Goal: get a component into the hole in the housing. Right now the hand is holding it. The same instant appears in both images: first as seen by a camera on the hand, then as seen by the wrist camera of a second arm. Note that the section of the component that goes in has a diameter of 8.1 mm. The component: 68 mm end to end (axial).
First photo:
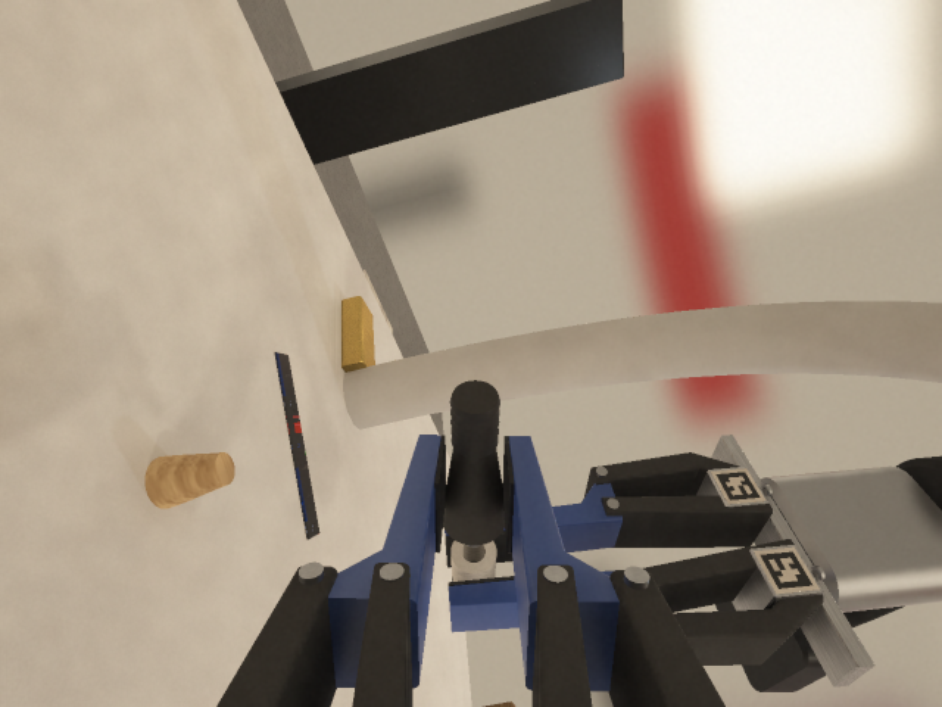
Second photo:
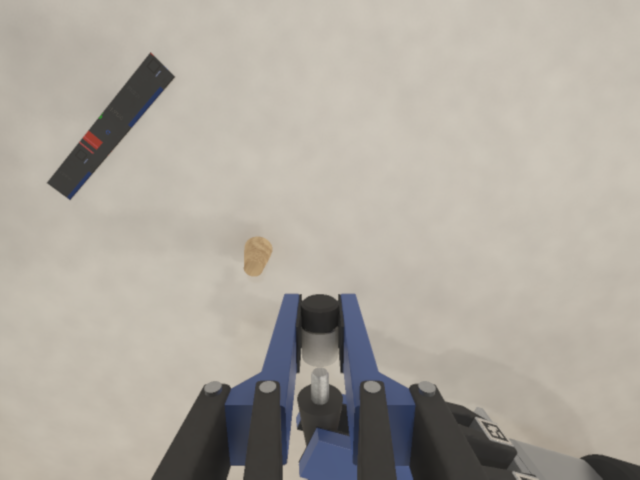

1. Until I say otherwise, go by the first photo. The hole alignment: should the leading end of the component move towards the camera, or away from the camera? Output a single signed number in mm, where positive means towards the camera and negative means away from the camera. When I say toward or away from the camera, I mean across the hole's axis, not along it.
0.0
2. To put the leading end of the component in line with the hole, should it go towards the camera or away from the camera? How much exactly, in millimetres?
0.0 mm
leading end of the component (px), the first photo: (473, 538)
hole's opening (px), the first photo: (473, 551)
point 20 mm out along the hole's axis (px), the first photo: (474, 519)
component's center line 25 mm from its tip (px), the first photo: (474, 495)
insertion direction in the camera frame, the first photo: [0.00, 0.76, 0.65]
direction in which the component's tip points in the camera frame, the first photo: [0.00, 0.76, 0.65]
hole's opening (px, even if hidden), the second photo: (320, 355)
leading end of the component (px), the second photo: (320, 371)
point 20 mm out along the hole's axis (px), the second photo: (320, 392)
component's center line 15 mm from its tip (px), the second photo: (320, 399)
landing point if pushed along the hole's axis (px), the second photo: (320, 355)
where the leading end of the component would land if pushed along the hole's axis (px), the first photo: (473, 551)
